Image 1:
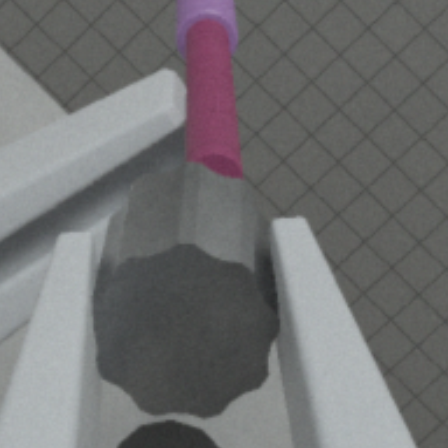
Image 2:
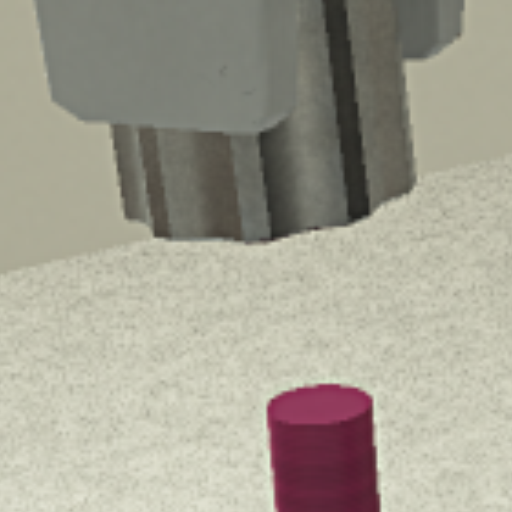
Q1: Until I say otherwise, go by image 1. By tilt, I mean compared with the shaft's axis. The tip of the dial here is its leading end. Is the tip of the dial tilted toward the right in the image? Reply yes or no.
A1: yes

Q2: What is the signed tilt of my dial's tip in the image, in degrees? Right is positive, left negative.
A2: 2°

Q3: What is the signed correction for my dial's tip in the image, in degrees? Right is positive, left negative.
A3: -2°

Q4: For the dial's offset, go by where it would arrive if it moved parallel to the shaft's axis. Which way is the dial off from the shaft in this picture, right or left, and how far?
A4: Left, 3.6 mm

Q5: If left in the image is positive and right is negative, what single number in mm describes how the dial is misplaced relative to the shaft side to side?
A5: +3.6 mm

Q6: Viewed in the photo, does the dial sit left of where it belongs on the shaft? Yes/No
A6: Yes
